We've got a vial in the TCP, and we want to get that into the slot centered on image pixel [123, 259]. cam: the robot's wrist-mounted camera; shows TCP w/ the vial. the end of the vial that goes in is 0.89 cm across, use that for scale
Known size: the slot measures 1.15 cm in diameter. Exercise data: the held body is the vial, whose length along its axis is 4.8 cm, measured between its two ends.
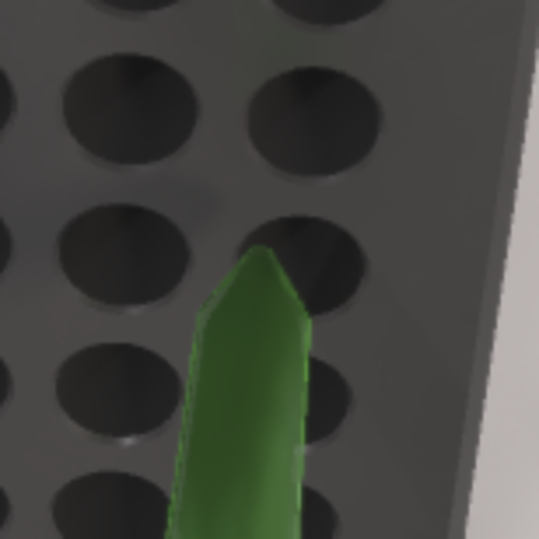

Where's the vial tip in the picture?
x=260, y=256

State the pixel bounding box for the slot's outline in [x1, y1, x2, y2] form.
[58, 207, 187, 310]

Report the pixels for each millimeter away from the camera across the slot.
8.9

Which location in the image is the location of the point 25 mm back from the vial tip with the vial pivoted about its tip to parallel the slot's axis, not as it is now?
x=235, y=506

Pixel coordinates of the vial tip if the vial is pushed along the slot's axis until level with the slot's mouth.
x=266, y=188

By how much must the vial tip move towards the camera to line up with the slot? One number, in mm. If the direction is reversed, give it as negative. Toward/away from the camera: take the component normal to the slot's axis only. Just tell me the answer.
-9.6

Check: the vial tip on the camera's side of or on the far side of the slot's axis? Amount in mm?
camera's side, 9.6 mm
